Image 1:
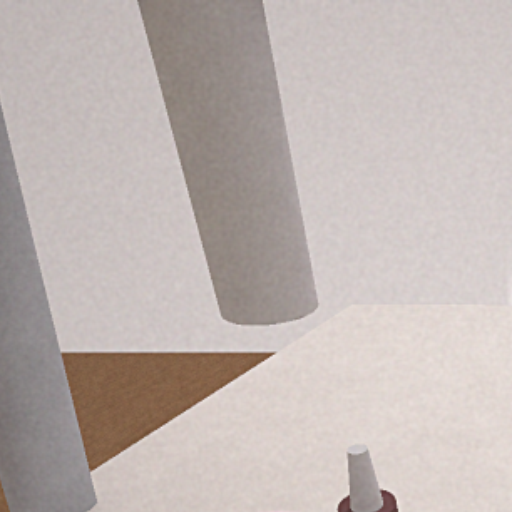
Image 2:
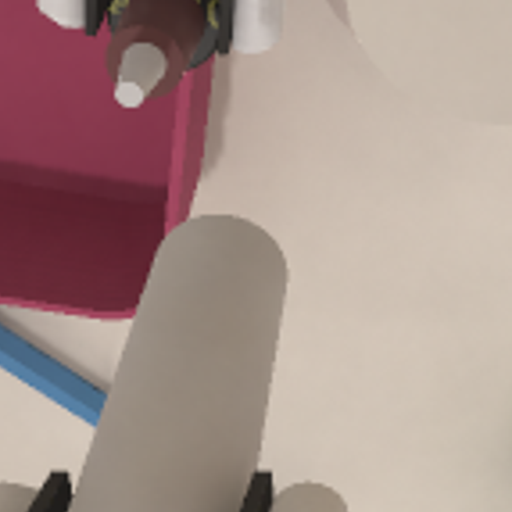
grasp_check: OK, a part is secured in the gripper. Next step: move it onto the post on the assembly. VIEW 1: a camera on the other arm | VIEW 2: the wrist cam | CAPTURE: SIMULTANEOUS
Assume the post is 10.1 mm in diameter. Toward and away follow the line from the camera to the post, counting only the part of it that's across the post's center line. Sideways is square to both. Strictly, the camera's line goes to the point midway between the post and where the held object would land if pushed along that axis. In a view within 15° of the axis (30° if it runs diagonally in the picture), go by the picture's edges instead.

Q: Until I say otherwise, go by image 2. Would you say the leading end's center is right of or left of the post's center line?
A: right

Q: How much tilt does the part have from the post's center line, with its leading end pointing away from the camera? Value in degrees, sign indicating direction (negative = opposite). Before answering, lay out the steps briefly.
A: Leading end at (221, 271)
30 mm back along its center line: (180, 438)
If it were straight, that would be at (180, 438)
The difference has a component of 0.0 px away from the camera
At about 9.6 px/mm, that's 0.0 / 9.6 = 0.0 mm
Its tail end leans asin(0.0 / 30) = 0° that way
=> 0

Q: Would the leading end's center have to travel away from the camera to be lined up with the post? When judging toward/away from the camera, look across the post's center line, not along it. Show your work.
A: Image 2: leading end at (221, 271), post at (129, 94)
Image 1: leading end at (271, 310), post at (357, 449)
Let g be the gap along the axis, d the offset away from image 2's camera, and s the offset to the right in image 2
s ≈ 15.3 mm
In image 2 it looks 12.5 mm out along the axis: 0.41 g + 0.91 d - 0.11 s = 12.5
In image 1 it looks 22.6 mm out along the axis: 0.87 g + 0.41 d + 0.26 s = 22.6
Solving: g = 17.8 mm, d = 7.5 mm
=> no

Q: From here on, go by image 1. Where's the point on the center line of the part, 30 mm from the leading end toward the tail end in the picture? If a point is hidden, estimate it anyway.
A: (219, 81)

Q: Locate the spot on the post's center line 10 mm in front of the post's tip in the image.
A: (346, 388)

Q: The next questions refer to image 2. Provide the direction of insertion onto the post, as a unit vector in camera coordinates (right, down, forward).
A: [-0.08, -0.47, 0.88]

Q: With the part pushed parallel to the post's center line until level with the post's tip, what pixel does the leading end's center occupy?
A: (240, 198)

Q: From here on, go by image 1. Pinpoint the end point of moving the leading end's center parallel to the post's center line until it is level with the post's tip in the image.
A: (294, 415)

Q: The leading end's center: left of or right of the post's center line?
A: left
